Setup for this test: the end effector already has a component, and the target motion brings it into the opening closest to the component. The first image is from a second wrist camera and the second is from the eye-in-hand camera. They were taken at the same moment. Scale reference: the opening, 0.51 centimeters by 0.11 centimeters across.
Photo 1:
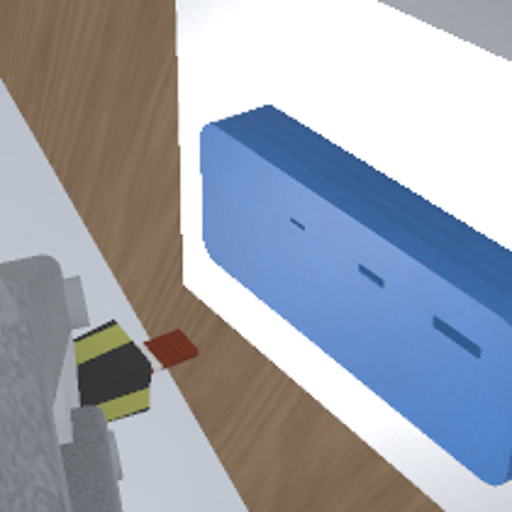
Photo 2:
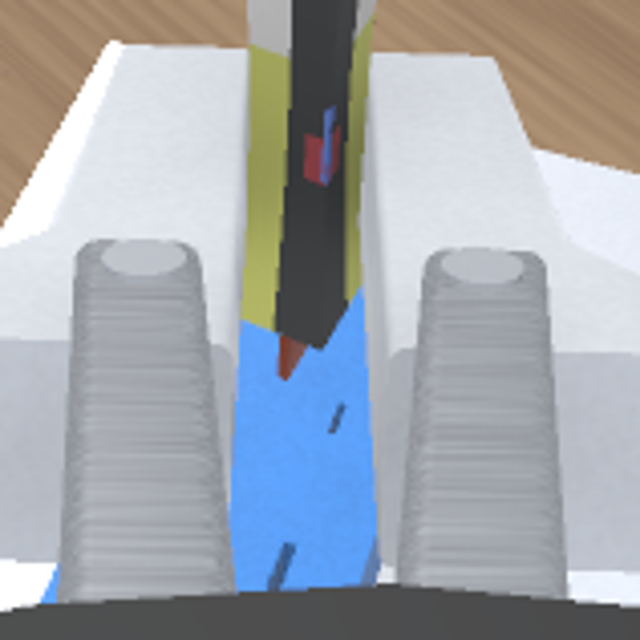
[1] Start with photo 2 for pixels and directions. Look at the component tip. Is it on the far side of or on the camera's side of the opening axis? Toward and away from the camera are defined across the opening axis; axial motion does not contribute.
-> Far side
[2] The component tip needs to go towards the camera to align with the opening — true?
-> Yes
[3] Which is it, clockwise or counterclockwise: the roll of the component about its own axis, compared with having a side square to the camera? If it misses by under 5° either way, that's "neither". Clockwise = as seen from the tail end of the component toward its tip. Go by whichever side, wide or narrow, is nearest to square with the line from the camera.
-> Clockwise
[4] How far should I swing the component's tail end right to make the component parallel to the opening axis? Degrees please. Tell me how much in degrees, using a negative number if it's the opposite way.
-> 0
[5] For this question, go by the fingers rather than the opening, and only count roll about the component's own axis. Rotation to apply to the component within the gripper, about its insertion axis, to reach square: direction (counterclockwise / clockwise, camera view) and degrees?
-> counterclockwise, 25°
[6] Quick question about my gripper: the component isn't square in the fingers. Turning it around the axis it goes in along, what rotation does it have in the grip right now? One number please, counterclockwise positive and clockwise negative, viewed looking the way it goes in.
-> -25°
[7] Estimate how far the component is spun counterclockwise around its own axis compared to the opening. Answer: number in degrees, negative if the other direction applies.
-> -8
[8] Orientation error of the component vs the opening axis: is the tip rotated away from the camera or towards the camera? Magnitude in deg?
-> 0°
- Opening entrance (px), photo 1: (371, 276)
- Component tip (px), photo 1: (189, 341)
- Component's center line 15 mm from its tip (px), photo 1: (85, 382)
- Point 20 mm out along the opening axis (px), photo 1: (247, 325)
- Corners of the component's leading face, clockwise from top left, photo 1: (179, 327), (199, 351), (199, 356), (178, 333)
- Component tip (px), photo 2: (295, 357)
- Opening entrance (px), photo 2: (281, 567)
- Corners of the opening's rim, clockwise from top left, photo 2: (284, 541), (296, 544), (278, 593), (266, 590)
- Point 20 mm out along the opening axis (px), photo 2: (288, 431)
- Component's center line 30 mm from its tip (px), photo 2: (309, 93)
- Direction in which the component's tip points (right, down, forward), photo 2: [-0.07, 0.75, 0.65]
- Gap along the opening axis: 28.2 mm
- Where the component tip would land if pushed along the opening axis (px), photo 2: (285, 555)
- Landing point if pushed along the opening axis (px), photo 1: (365, 272)
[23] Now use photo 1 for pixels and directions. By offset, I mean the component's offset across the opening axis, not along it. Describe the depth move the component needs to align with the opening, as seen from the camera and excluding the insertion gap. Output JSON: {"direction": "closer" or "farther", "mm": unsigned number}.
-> {"direction": "closer", "mm": 0.9}
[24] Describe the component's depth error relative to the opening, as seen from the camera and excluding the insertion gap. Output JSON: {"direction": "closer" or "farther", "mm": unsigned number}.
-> {"direction": "farther", "mm": 0.9}
